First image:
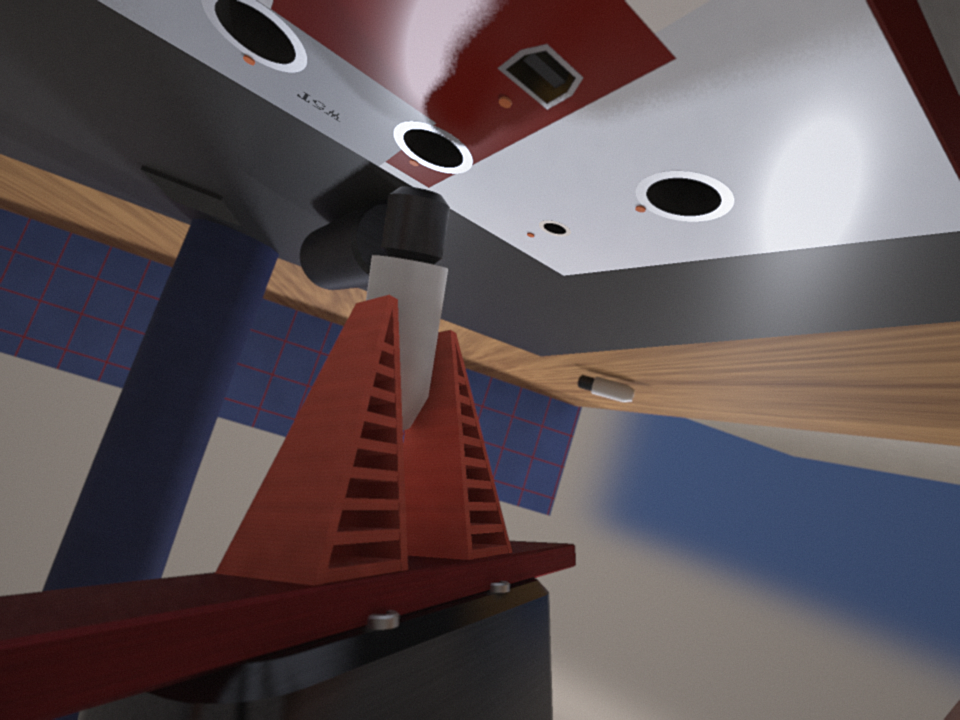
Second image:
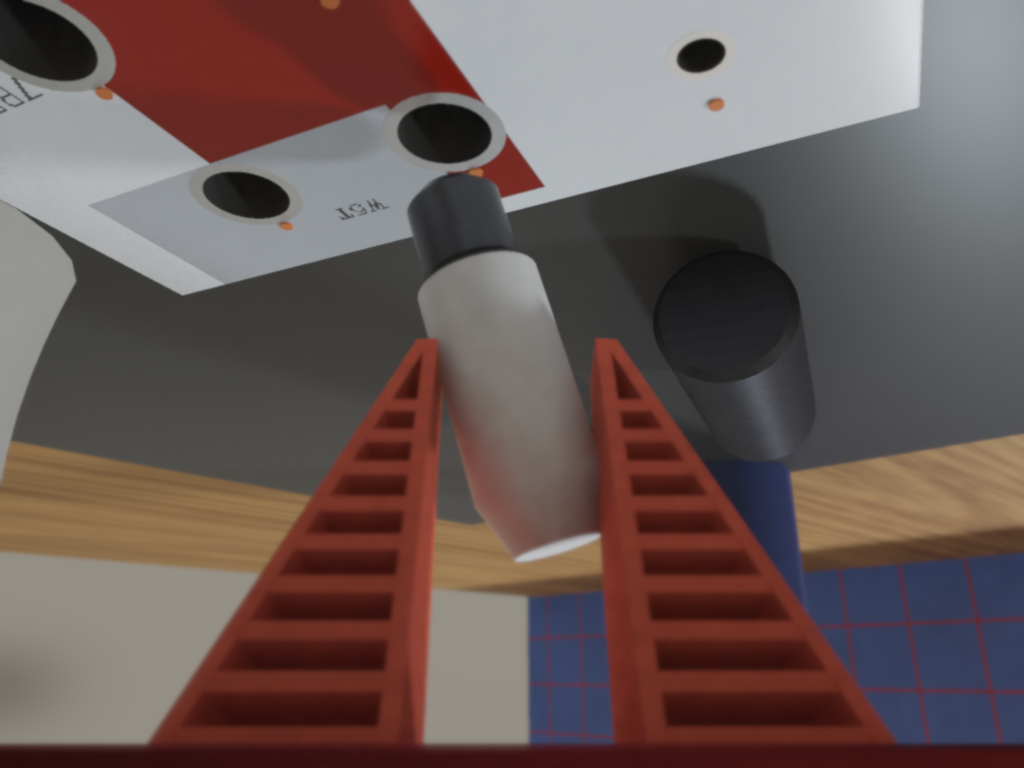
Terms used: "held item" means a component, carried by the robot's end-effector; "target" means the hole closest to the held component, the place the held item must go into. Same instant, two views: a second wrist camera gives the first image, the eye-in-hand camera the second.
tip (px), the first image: (420, 192)
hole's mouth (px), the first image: (433, 149)
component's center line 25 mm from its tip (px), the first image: (402, 315)
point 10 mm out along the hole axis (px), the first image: (417, 193)
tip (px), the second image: (449, 193)
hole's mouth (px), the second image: (444, 134)
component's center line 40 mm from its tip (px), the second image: (537, 480)
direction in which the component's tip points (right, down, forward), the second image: [-0.28, -0.91, 0.32]
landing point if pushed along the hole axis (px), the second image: (451, 135)
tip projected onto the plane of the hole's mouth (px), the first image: (435, 151)

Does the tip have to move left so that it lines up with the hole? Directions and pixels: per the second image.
yes

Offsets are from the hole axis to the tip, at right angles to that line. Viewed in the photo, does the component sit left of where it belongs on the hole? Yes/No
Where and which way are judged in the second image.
No

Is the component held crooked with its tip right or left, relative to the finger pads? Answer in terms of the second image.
left

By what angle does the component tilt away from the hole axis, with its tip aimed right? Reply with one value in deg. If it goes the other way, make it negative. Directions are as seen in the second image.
-16
